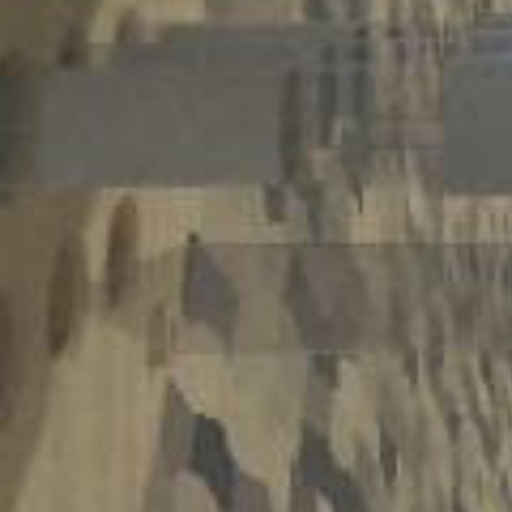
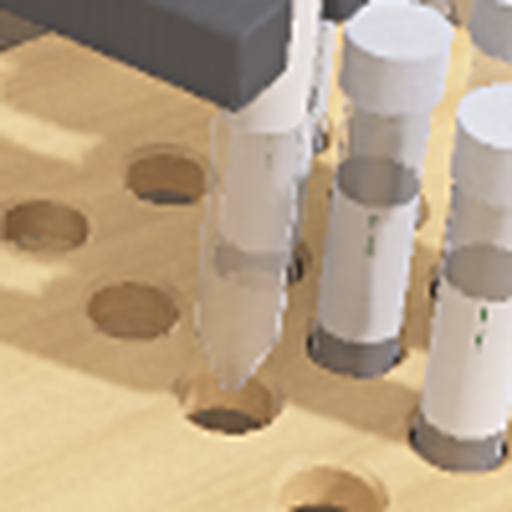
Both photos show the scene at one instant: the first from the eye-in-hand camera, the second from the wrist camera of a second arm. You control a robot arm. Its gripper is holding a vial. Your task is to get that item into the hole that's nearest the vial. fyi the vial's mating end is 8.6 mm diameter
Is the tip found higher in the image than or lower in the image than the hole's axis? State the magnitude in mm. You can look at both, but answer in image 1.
0 mm
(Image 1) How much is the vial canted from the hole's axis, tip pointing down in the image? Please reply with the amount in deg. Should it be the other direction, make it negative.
0
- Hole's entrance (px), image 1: (68, 302)
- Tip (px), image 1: (85, 299)
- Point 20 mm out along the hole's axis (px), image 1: (312, 301)
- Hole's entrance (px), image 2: (227, 396)
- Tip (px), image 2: (230, 385)
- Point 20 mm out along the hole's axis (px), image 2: (243, 243)
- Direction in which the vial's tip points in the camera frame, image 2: [-0.02, 0.81, 0.58]
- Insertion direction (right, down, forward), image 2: [-0.02, 0.81, 0.58]
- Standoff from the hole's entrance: 1 mm
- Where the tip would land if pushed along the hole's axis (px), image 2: (229, 395)
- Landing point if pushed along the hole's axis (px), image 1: (68, 299)
